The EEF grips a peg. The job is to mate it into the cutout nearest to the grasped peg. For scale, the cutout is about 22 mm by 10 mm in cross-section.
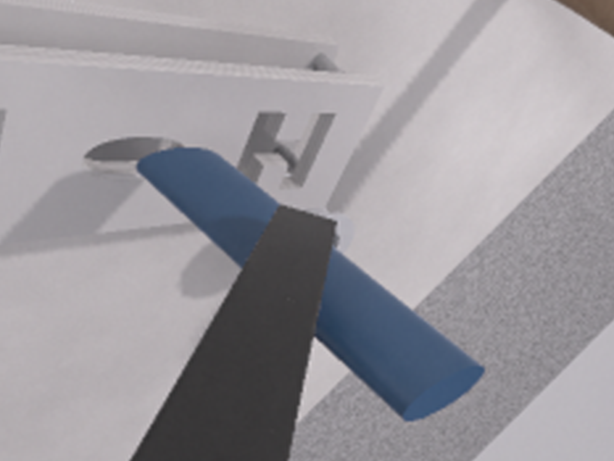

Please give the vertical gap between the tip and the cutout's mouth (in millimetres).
13.8
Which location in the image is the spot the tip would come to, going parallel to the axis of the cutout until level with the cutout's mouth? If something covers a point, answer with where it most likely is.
(150, 124)
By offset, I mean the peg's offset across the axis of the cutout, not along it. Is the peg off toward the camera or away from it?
toward
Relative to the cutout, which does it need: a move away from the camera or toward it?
away
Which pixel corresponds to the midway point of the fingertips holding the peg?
(296, 255)
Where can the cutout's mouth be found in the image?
(137, 158)
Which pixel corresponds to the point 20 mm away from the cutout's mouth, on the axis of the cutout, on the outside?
(180, 217)
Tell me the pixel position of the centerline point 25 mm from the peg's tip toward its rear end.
(252, 225)
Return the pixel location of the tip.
(180, 163)
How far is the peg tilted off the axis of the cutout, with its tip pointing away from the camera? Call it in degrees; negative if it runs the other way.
7
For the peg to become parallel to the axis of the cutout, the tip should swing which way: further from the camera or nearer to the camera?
Nearer
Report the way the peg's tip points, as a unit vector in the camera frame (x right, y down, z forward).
[-0.70, -0.48, 0.52]
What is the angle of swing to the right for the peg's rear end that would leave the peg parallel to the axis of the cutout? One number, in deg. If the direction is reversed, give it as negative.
-7
